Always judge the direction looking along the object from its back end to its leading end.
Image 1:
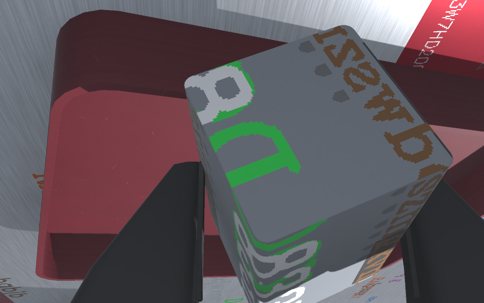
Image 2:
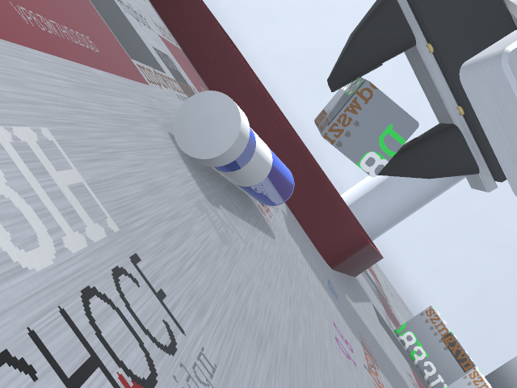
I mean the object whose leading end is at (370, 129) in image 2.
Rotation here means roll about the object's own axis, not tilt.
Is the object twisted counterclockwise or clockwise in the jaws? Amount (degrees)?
Clockwise, 22.7°

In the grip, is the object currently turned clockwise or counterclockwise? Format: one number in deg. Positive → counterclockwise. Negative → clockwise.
-22.7
